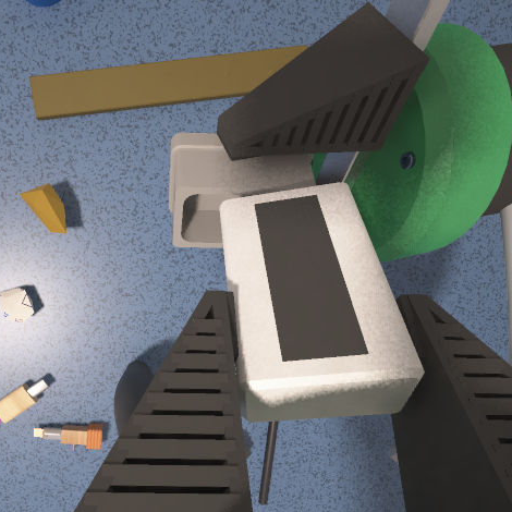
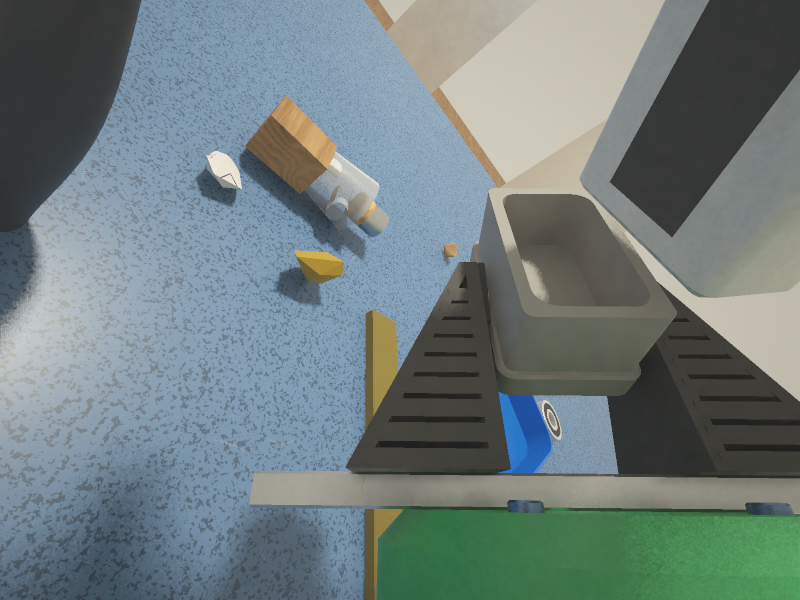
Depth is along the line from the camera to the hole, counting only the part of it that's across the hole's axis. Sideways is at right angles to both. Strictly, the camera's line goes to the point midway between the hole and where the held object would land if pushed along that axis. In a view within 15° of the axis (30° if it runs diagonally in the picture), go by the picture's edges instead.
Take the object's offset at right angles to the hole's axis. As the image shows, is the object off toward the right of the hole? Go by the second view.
Yes
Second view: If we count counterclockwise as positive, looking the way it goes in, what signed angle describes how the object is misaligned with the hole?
13°
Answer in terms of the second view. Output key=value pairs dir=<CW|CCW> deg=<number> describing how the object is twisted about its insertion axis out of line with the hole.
dir=CCW deg=13
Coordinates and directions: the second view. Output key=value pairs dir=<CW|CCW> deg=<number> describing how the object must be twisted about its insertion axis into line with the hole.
dir=CW deg=13
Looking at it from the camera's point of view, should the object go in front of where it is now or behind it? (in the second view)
behind
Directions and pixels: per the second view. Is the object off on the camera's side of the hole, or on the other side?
the camera's side
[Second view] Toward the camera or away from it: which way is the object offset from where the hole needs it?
Toward
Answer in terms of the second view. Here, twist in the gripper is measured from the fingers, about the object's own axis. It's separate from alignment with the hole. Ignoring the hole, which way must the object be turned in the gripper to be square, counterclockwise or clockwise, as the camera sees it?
It must be turned clockwise in the gripper.
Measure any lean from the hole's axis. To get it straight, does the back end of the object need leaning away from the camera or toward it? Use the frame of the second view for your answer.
Toward the camera
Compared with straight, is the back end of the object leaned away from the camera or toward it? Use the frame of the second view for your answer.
Away from the camera
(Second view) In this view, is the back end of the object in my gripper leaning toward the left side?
No
